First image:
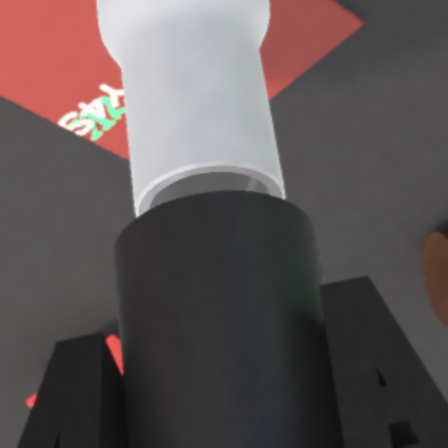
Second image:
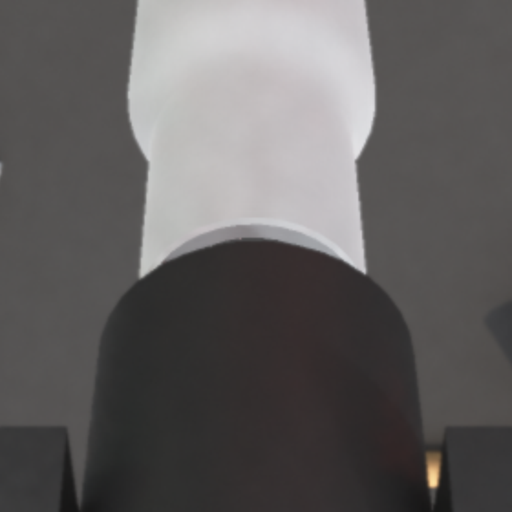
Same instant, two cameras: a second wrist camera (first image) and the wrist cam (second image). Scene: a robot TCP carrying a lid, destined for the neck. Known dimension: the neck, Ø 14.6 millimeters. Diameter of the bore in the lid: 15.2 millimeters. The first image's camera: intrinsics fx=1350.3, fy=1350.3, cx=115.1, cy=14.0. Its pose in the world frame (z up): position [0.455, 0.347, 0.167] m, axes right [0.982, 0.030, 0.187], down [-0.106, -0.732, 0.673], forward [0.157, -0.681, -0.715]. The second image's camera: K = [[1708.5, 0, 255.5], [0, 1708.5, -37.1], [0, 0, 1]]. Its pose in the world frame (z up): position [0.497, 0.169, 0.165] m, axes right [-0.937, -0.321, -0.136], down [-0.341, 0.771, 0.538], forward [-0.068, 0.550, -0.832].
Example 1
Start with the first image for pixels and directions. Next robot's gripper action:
It's lined up and straight, so slide it straight on.
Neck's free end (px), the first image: (210, 206)
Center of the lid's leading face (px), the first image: (213, 244)
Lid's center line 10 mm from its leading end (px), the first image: (227, 341)
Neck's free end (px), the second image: (253, 313)
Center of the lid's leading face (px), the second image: (256, 362)
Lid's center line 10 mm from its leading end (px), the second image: (256, 487)
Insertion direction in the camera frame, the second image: [-0.01, -0.48, 0.88]
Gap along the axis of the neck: 4.3 mm
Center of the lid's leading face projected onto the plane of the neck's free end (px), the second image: (255, 315)
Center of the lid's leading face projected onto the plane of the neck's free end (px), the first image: (208, 206)
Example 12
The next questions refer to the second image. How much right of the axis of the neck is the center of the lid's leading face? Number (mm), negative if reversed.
+0.2
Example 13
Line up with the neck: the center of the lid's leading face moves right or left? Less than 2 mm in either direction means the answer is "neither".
neither
